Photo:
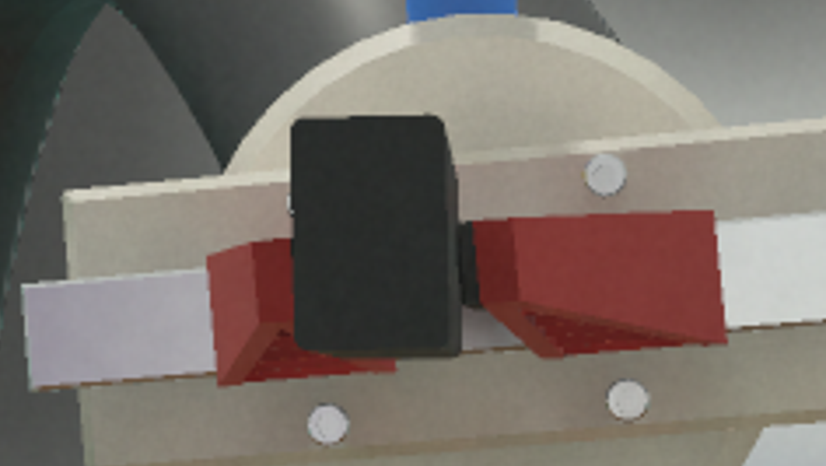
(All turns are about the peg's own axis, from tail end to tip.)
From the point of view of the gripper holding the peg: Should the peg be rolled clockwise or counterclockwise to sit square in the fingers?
clockwise
